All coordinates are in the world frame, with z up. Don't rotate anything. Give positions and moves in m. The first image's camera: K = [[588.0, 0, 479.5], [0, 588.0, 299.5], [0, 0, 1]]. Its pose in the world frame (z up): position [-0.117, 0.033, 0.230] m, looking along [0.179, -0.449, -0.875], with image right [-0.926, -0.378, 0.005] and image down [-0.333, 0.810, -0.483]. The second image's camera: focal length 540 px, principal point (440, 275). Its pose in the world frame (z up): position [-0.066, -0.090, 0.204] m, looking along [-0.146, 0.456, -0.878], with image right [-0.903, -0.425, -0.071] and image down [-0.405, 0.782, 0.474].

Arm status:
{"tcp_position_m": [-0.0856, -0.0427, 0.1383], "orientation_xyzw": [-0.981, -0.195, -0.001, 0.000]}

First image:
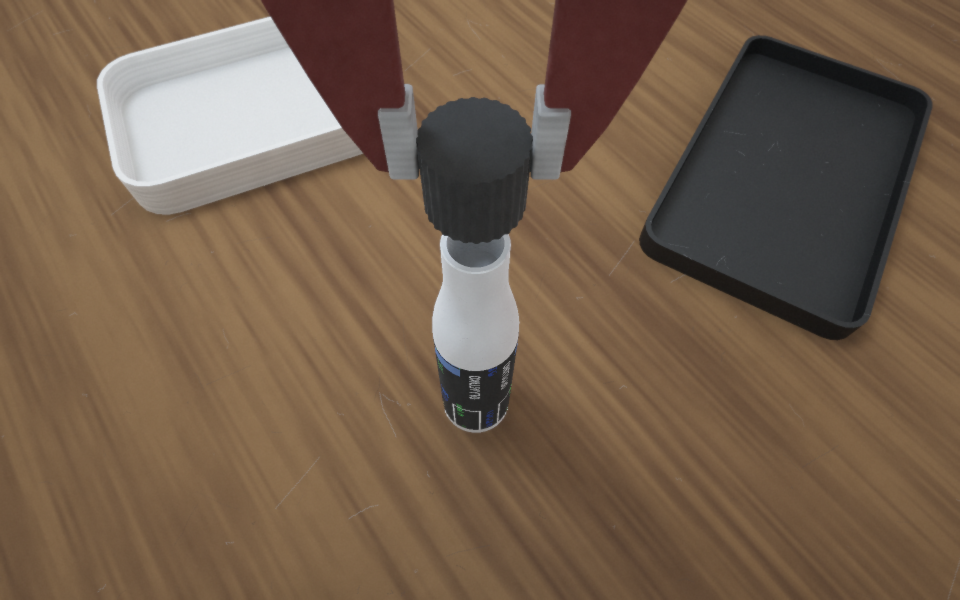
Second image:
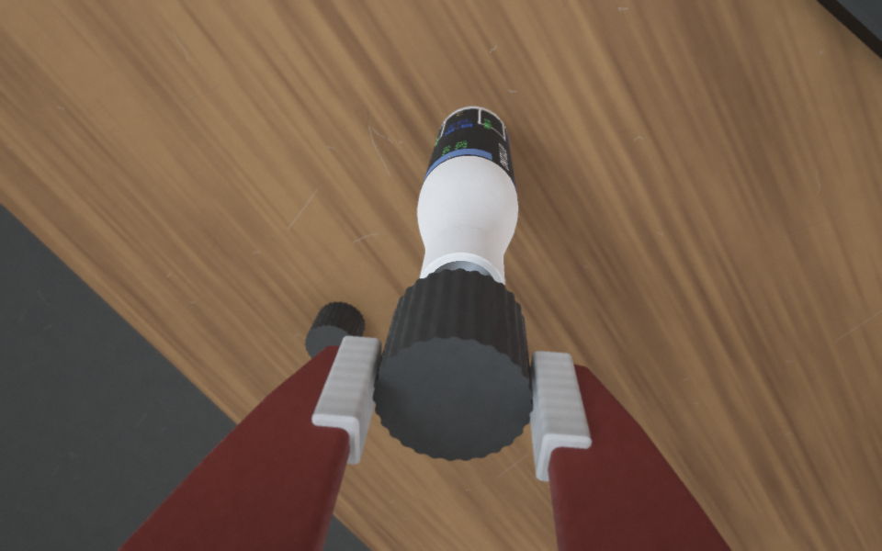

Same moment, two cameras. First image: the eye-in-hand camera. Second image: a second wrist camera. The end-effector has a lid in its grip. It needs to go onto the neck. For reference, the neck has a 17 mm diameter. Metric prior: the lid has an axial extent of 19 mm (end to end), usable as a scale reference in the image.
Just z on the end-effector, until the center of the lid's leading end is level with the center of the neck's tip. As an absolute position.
[-0.0856, -0.0427, 0.1243]

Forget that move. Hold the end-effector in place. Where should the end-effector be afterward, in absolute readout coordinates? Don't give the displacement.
[-0.0856, -0.0427, 0.1383]
